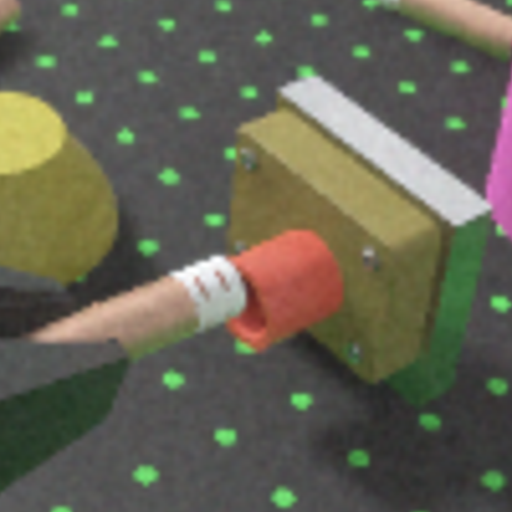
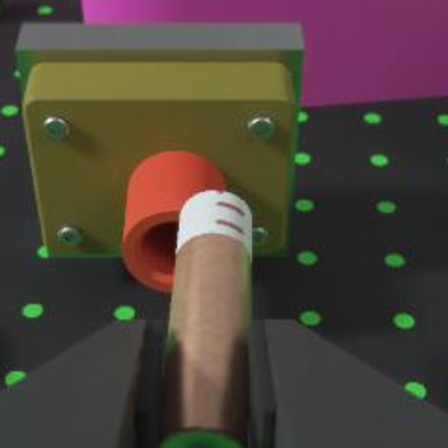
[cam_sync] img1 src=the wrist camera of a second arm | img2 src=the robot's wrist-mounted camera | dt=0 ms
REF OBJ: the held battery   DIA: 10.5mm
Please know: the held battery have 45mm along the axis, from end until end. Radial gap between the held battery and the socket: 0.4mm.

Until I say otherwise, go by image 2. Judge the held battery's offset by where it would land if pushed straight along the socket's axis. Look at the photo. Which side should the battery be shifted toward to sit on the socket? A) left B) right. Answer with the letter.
A
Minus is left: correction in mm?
-6.3 mm
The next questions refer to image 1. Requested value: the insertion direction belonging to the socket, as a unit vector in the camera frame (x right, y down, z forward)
[0.77, -0.37, 0.51]
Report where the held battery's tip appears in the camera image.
x=228, y=285
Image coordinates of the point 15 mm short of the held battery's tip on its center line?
x=154, y=316
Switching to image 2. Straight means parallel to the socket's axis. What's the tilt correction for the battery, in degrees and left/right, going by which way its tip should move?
3° left
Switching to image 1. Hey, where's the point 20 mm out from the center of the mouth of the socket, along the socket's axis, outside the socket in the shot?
x=153, y=349
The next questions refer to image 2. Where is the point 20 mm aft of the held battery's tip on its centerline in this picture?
x=210, y=312
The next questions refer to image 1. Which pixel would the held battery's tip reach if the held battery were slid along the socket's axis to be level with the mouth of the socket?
x=272, y=264
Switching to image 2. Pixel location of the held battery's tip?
x=216, y=218
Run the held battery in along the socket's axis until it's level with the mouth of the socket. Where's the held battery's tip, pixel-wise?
x=215, y=179
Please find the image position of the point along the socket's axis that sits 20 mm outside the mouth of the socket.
x=172, y=339
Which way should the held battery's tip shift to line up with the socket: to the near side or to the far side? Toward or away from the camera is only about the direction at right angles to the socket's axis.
Far side
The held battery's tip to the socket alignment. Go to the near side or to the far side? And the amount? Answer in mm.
14.7 mm to the far side
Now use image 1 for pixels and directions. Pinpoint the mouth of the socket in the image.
x=242, y=306
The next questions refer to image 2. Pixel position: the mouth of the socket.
x=175, y=253
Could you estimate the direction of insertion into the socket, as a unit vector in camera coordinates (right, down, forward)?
[0.00, -0.72, 0.69]
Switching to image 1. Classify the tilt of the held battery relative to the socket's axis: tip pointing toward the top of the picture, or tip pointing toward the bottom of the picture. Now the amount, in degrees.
2° down
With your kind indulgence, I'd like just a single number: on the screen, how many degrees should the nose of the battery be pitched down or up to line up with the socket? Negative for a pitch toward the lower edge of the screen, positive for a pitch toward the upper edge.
+2°
